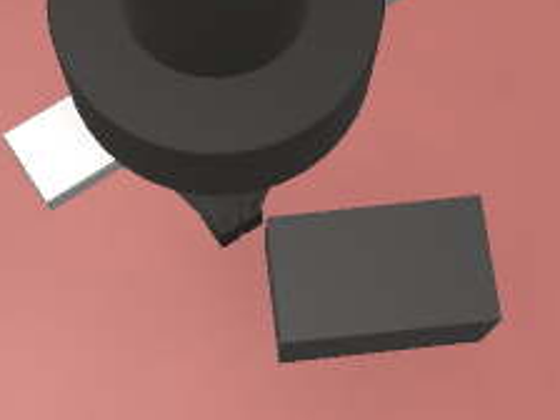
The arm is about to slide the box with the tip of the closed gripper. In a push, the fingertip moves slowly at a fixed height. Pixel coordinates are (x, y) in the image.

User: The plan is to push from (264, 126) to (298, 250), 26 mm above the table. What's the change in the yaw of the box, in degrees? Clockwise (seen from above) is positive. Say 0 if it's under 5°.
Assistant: -22
